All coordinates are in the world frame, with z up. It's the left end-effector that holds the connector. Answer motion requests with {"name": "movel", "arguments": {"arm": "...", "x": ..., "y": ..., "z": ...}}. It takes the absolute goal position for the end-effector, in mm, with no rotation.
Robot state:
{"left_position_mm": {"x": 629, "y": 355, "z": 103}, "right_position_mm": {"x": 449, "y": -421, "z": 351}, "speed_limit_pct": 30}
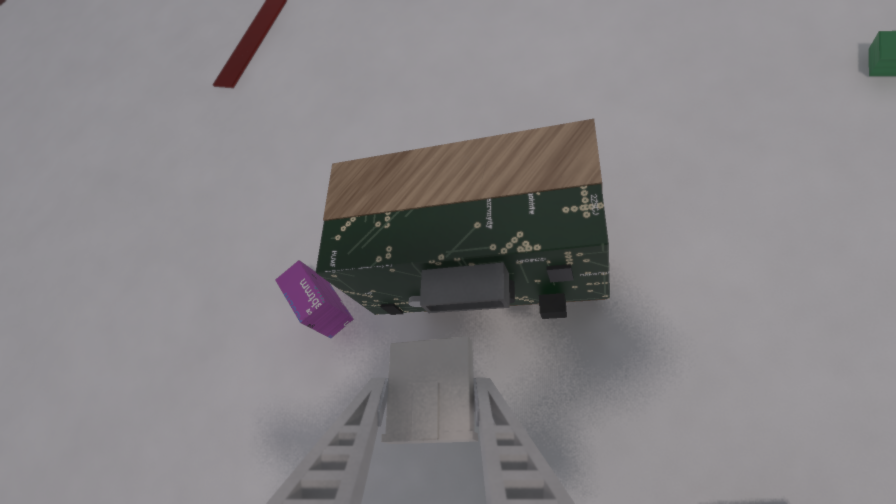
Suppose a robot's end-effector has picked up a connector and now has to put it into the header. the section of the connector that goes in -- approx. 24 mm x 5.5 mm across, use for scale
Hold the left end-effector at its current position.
{"name": "movel", "arguments": {"arm": "left", "x": 629, "y": 355, "z": 103}}
